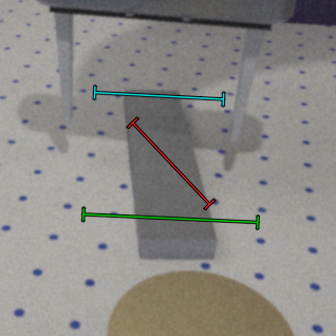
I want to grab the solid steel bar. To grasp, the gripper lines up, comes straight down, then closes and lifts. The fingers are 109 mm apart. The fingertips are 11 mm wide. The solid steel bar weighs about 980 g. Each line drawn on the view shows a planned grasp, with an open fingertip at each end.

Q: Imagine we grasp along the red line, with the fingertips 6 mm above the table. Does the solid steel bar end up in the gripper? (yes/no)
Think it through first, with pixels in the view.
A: Open fingertips: [132, 122] and [209, 204]
Way in: a finger hits the solid steel bar at [138, 111].
Answer: no
